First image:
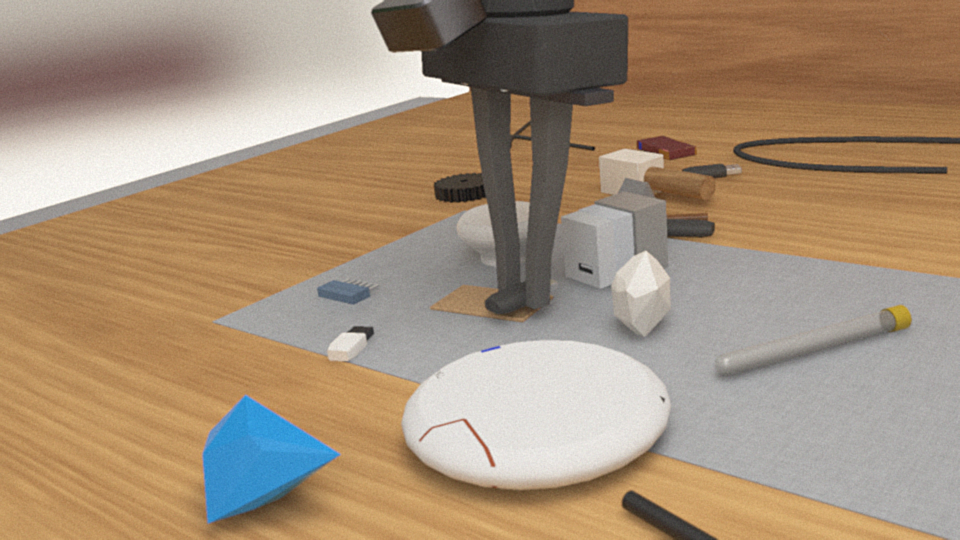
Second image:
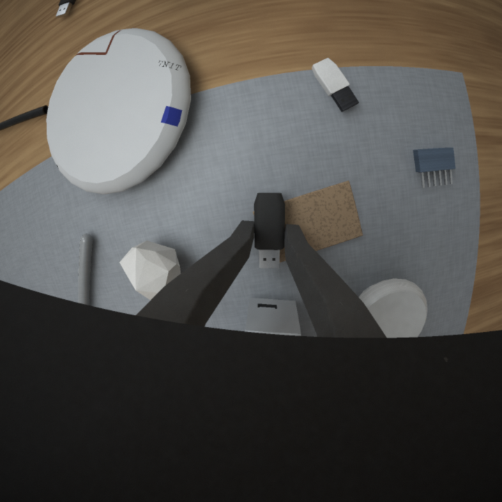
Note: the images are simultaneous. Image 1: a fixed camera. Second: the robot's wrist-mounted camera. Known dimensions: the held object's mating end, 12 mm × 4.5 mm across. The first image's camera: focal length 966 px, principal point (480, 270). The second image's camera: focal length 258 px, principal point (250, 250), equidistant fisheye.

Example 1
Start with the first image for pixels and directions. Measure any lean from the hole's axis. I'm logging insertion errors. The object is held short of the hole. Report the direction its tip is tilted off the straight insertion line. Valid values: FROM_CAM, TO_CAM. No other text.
FROM_CAM

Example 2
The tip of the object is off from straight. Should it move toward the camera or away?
toward

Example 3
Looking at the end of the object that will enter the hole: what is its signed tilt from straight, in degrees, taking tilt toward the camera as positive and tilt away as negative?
-4°

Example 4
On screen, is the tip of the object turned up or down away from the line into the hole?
up
